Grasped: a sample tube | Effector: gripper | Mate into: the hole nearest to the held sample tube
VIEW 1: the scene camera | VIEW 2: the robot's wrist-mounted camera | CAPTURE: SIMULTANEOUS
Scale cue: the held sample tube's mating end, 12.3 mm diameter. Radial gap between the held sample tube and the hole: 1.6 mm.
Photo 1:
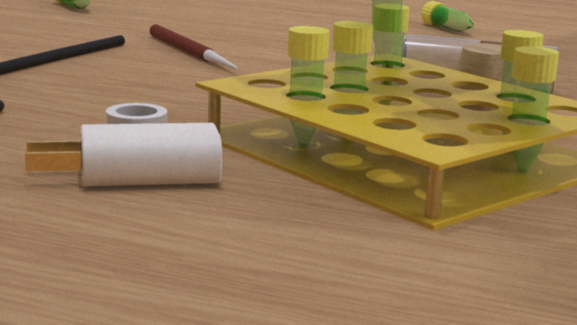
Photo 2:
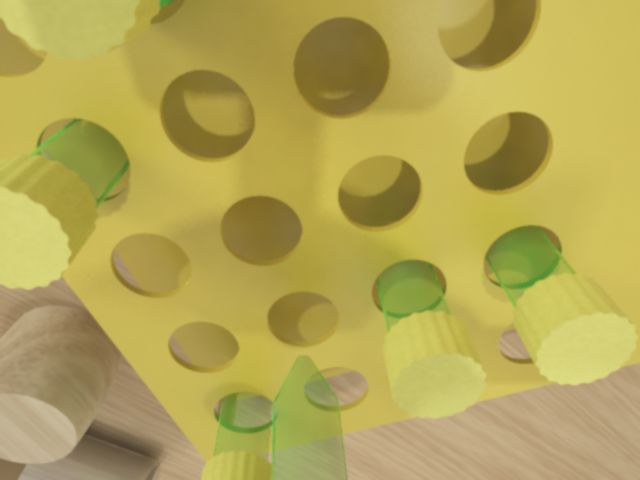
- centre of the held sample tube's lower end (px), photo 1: (386, 61)
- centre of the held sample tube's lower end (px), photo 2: (303, 360)
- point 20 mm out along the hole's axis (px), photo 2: (303, 395)
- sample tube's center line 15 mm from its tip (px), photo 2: (306, 424)
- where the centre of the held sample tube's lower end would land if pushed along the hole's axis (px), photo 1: (384, 78)
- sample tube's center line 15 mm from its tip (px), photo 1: (386, 25)
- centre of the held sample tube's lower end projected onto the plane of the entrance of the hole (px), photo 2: (303, 335)
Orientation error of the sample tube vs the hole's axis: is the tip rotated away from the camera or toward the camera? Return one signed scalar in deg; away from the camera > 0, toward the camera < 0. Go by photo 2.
-2
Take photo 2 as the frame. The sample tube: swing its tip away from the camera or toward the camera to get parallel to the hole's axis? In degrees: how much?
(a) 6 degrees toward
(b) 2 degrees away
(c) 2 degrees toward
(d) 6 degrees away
b
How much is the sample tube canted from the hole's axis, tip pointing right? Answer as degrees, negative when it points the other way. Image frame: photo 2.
-2
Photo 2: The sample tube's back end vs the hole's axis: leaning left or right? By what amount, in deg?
2 degrees right
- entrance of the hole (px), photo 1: (389, 81)
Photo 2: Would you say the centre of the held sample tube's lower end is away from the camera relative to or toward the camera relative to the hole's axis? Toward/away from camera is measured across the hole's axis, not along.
away
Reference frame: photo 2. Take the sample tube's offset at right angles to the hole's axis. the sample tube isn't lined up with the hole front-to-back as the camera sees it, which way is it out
back, away from the camera
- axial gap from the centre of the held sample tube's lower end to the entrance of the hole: 7.2 mm
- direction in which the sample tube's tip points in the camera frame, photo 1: [0.01, 0.96, 0.28]
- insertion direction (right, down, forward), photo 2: [-0.03, -0.53, 0.85]
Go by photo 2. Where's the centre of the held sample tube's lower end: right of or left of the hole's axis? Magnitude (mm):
0.0 mm
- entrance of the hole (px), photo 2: (303, 320)
